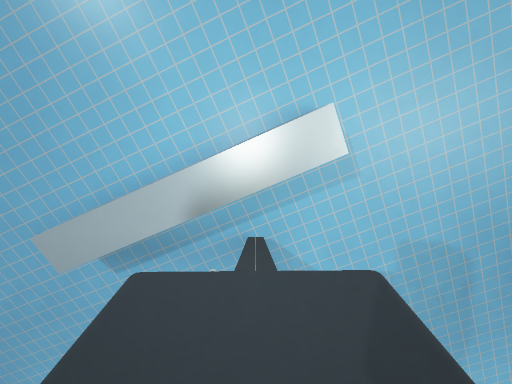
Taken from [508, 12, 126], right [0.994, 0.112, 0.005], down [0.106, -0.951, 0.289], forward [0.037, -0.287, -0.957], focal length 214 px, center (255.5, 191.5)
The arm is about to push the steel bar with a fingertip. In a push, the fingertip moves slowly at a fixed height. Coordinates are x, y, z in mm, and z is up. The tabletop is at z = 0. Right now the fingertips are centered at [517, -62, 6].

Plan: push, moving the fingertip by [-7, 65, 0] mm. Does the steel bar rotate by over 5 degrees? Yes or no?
Yes

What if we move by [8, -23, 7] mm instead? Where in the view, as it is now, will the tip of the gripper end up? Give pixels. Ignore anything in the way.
[264, 287]
